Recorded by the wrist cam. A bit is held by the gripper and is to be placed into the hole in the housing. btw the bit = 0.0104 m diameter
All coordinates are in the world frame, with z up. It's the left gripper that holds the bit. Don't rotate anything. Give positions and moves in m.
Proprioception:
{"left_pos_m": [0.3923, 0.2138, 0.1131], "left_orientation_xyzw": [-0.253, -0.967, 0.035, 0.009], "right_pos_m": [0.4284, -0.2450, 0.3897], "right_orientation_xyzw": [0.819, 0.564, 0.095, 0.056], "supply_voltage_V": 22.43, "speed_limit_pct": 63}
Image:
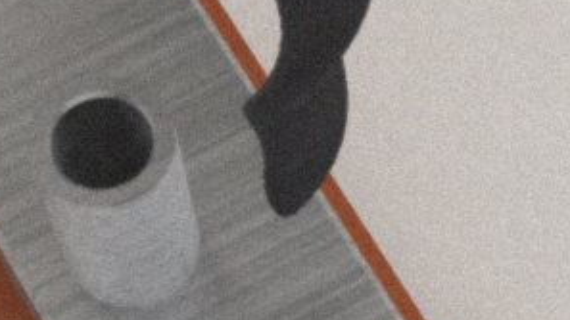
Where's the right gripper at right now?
[0.4284, -0.2450, 0.3897]

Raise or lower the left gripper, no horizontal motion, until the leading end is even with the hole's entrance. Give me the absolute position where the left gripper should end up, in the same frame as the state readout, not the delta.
[0.3923, 0.2138, 0.1126]
